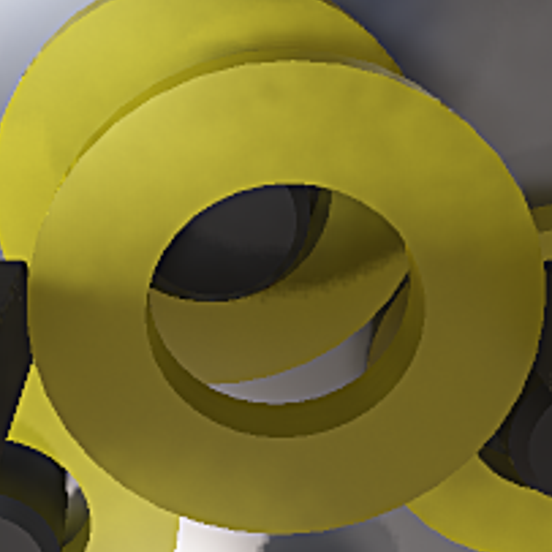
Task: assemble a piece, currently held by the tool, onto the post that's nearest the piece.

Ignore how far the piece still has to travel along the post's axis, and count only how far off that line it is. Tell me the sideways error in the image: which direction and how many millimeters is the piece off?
Right, 6 mm

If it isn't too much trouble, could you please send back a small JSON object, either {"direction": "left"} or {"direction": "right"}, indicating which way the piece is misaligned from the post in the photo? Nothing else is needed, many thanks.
{"direction": "right"}

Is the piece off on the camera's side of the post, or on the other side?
the other side

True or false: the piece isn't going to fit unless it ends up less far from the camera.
True

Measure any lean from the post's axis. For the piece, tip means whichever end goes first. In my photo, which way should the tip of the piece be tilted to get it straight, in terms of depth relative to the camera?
Toward the camera
